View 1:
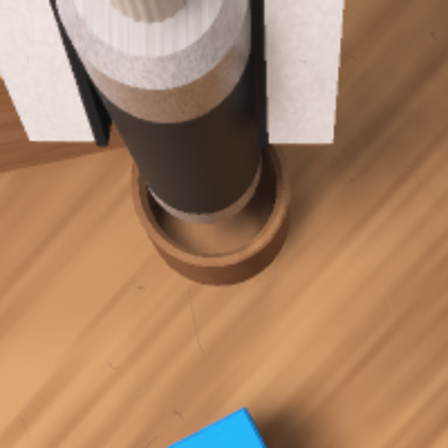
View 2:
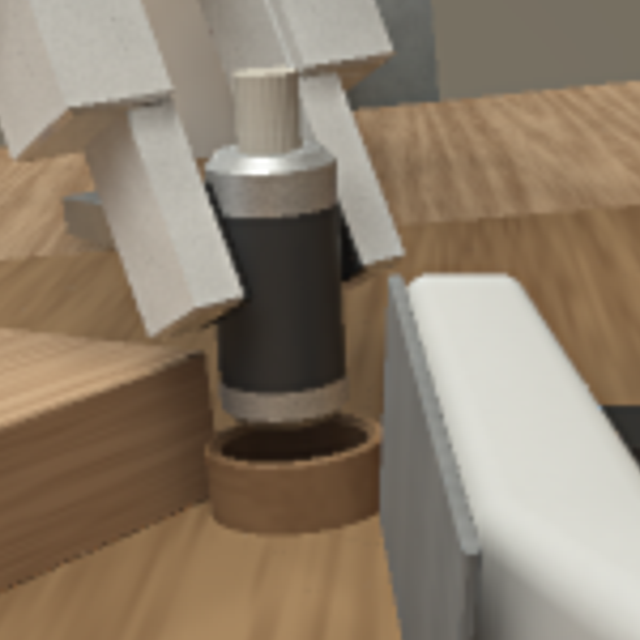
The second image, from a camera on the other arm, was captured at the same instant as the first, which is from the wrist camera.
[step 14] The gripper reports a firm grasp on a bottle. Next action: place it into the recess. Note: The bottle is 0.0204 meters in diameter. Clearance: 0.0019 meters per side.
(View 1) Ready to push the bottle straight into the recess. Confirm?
No. Tilt the bottle's tail end 3° away from the camera, pivoting on its leading end. Then guide it straight in.

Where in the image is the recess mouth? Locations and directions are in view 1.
[210, 183]

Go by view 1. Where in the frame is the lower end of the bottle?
[203, 166]

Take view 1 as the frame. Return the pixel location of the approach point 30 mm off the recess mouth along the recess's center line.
[180, 68]

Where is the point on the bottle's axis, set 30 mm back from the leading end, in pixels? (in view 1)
[171, 53]

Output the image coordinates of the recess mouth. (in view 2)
[294, 437]

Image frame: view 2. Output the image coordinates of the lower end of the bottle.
[285, 412]

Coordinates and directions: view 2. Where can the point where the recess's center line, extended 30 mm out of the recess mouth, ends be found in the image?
[275, 256]

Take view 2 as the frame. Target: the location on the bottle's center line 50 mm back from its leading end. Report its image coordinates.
[266, 104]

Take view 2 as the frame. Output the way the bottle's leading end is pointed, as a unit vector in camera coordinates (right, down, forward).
[0.07, 0.96, 0.27]

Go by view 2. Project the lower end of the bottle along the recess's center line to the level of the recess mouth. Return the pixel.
[287, 437]

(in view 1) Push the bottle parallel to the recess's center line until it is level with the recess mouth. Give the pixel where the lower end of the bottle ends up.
[206, 178]
